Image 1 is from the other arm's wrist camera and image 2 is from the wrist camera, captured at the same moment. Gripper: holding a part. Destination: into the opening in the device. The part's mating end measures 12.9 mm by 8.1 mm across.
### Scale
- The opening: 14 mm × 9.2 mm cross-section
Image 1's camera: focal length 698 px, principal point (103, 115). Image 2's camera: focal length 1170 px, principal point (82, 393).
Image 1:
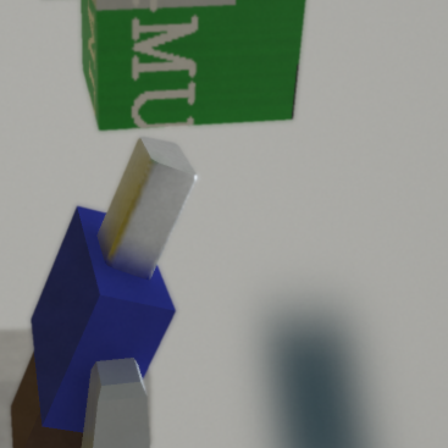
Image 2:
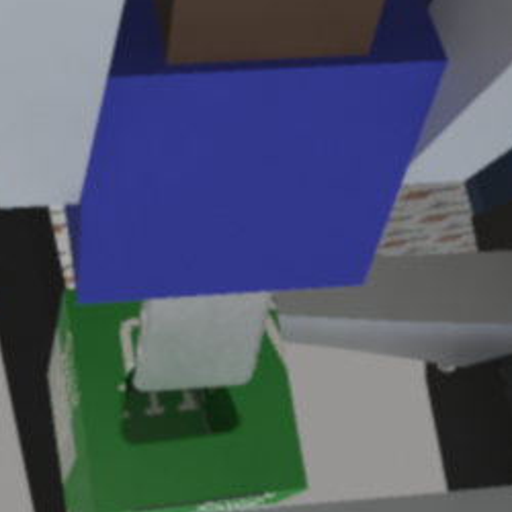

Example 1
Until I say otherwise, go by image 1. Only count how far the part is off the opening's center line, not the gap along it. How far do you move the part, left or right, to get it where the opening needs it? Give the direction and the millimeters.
2 mm right

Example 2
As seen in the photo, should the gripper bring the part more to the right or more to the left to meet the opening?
It should bring it more to the right.

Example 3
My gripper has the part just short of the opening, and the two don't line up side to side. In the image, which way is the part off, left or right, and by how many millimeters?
Left, 2 mm

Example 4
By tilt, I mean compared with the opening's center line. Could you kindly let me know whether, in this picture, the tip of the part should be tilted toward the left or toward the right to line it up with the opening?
The tip should be tilted toward the left.

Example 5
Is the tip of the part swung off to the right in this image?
Yes.

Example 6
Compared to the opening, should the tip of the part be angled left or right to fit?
Left.

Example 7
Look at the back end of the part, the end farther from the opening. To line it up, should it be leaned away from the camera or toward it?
Away

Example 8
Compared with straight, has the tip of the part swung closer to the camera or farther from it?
farther

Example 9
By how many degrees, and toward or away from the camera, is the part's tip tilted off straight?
6 degrees, away from the camera.
